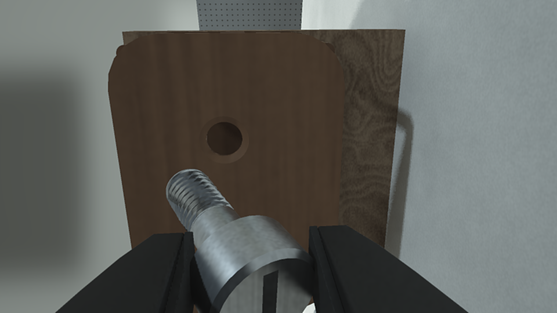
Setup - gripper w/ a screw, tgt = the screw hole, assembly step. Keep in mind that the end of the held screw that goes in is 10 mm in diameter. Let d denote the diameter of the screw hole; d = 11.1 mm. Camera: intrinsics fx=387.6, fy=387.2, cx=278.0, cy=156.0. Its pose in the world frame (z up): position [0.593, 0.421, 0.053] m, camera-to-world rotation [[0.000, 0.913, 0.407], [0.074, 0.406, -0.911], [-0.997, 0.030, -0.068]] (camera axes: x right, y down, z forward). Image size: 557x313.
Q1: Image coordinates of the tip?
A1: [187, 187]

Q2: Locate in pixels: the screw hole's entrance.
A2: [224, 140]

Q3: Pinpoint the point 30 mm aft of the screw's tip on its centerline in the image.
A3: [249, 276]

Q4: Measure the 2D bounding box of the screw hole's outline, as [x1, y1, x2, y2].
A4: [206, 122, 242, 157]

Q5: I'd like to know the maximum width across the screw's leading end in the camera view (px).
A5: 45 px

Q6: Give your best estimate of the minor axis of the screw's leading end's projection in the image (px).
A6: 35 px

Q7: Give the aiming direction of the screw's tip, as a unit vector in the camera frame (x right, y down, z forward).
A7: [-0.51, -0.42, 0.75]

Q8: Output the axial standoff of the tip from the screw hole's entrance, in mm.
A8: 34.7 mm

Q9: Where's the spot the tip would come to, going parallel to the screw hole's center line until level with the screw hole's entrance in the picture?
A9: [204, 141]

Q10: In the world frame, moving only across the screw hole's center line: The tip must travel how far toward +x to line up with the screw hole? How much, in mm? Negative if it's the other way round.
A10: -0.3

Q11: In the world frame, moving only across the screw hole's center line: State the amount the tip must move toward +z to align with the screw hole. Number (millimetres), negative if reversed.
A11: -6.2

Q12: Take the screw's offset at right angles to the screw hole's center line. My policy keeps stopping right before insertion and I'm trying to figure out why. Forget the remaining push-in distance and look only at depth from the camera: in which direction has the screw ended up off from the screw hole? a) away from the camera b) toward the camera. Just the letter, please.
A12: a

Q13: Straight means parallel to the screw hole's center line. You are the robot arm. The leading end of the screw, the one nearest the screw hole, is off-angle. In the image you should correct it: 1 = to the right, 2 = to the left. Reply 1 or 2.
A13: 1

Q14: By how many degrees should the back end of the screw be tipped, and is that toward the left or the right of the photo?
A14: 28°, toward the left.

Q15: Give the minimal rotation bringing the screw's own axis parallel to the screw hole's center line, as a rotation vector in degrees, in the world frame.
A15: [27, 2, 9]

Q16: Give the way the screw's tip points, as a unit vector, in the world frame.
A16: [-0.08, -0.89, 0.45]

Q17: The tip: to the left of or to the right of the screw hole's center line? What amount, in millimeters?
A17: Left, 5.7 mm

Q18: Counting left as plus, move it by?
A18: -5.7 mm
